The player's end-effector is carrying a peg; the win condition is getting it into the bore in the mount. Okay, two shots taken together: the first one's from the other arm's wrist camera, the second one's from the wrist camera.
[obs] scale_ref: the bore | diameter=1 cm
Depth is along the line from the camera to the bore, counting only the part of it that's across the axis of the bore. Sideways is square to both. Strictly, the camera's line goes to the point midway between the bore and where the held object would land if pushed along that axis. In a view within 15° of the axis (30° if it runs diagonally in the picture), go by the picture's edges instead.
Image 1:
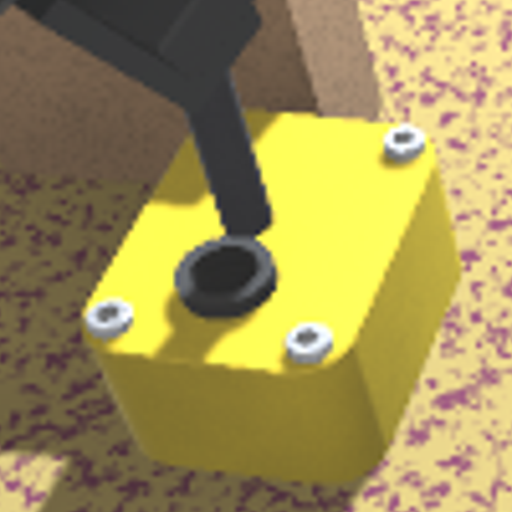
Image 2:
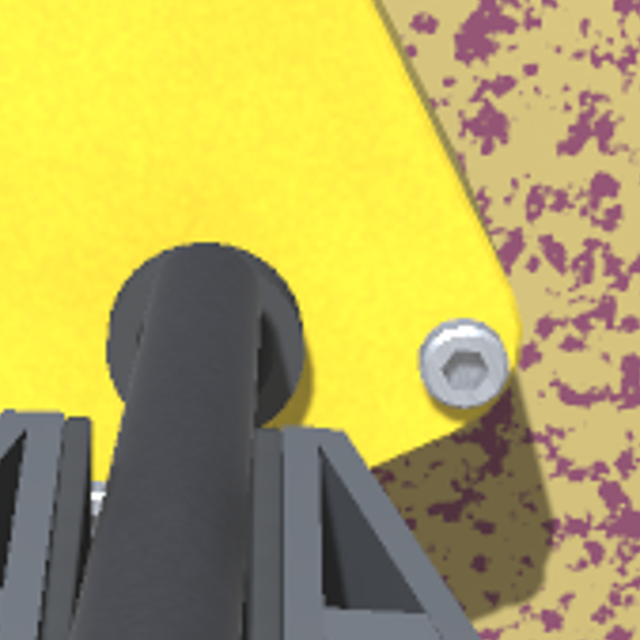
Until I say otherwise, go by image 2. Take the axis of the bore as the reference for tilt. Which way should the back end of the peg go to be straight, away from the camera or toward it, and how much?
Away from the camera, 3 degrees.
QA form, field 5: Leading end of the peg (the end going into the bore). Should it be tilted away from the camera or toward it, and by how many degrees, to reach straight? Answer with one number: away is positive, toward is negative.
-3°
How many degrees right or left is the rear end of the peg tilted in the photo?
3° left.
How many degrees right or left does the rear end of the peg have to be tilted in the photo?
3° right.
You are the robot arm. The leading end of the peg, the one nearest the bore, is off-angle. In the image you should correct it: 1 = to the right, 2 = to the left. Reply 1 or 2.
2
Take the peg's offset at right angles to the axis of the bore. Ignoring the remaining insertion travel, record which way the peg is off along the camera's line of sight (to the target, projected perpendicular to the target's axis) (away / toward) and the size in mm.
Toward, 6.3 mm
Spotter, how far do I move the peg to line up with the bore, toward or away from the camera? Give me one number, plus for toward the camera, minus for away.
-6.3 mm
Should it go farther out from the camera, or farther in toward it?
Farther out from the camera, 6.3 mm.
